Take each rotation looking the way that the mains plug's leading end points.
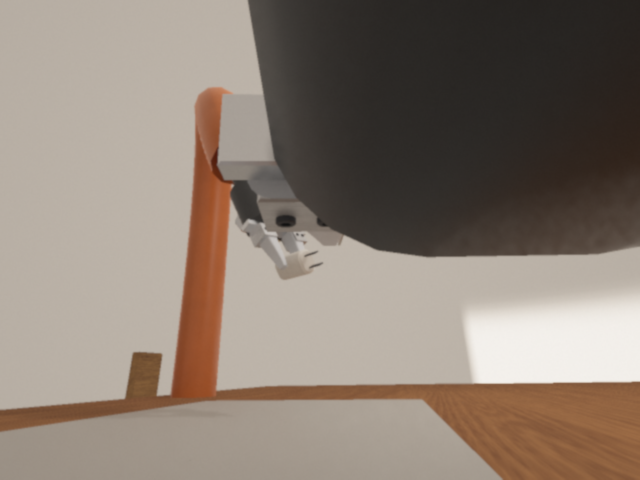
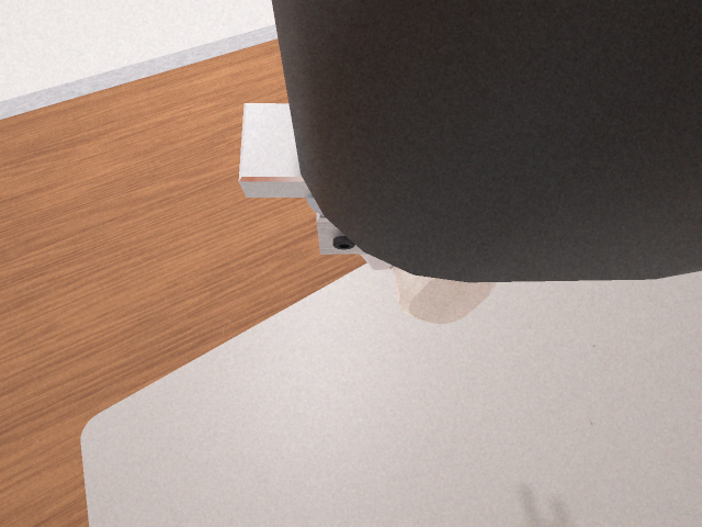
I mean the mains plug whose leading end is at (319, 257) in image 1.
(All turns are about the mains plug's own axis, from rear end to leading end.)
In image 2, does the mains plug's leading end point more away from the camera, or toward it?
away

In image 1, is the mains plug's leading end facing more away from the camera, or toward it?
toward

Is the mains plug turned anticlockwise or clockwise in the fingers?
clockwise
